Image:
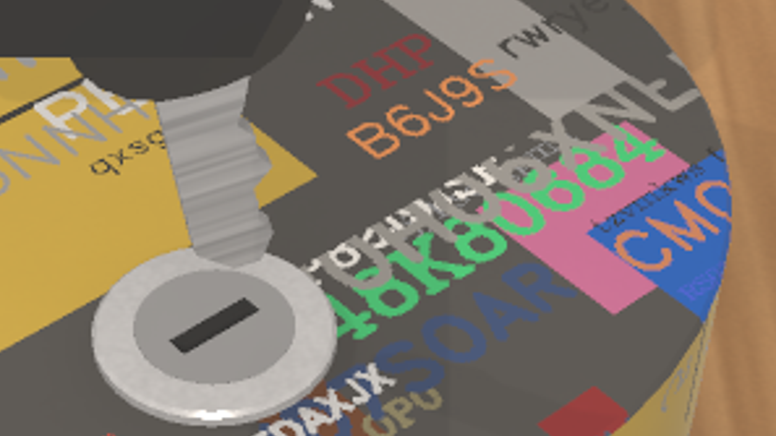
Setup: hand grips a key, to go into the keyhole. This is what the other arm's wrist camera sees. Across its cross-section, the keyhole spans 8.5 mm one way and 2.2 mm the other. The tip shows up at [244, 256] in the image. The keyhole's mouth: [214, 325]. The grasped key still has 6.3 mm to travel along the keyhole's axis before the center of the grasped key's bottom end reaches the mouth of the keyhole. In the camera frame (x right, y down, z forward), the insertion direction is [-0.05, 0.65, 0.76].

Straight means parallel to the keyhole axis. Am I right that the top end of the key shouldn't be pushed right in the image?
No
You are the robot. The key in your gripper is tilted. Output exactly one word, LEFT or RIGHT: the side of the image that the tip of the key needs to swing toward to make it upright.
LEFT
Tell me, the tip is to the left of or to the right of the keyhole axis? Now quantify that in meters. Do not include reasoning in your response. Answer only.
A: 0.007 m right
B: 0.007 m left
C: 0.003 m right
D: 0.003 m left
C
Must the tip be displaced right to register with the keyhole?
no
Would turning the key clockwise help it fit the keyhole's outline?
No.
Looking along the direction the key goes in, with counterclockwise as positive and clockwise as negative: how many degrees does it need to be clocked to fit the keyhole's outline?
23°
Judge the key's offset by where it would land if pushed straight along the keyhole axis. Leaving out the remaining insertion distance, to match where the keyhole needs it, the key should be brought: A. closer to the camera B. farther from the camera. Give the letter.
A
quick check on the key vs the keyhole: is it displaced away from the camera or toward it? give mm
away from the camera, 2 mm
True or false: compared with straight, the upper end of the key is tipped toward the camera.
True
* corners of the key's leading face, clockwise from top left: [227, 252], [255, 244], [261, 259], [234, 268]
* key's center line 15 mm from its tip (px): [216, 134]
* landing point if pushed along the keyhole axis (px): [246, 308]
